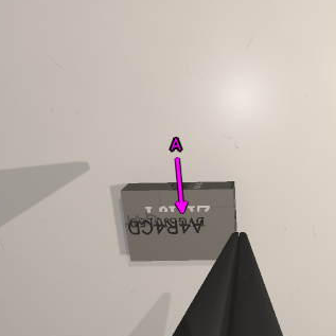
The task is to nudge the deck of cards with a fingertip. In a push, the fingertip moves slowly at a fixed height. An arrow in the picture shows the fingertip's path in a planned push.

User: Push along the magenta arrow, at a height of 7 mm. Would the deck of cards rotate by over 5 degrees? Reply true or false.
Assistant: false
